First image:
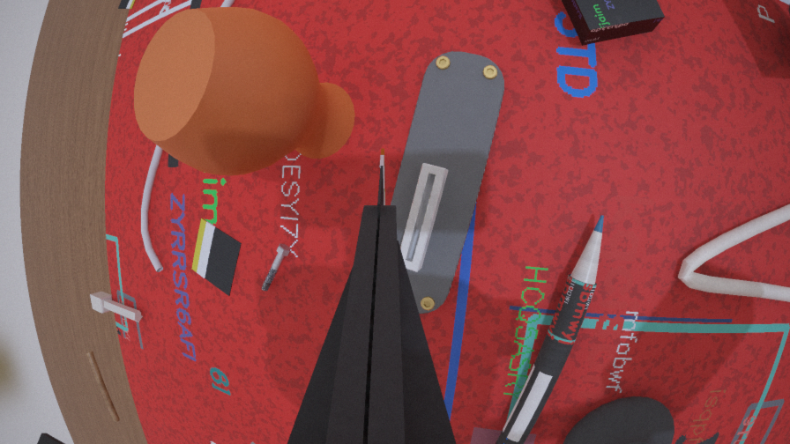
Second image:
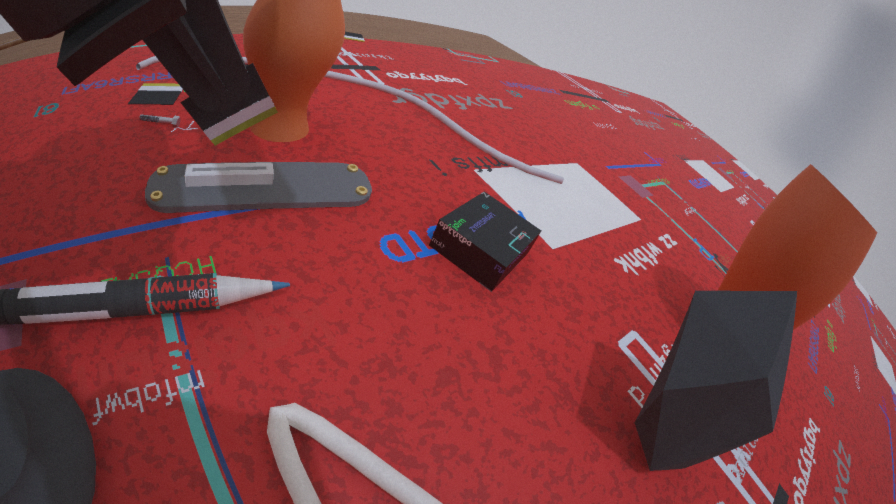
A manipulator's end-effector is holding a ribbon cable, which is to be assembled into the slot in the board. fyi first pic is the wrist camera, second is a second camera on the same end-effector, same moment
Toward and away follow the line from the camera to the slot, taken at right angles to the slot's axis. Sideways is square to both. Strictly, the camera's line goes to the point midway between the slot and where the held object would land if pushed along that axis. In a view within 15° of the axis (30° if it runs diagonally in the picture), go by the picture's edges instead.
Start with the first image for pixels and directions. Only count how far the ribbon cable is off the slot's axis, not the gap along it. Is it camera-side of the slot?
No.
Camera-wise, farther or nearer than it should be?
Farther
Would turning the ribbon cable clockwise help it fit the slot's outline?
Yes.
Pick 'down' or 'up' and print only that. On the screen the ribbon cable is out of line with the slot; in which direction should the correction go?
down
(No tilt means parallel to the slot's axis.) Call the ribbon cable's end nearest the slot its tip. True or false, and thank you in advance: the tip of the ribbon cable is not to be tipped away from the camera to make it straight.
True
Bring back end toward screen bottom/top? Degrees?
Toward screen top, 32.9°
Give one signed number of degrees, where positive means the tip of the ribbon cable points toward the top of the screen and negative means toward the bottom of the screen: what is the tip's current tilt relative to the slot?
32.9
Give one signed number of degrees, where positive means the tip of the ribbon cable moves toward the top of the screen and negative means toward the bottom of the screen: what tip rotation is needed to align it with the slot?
-32.9
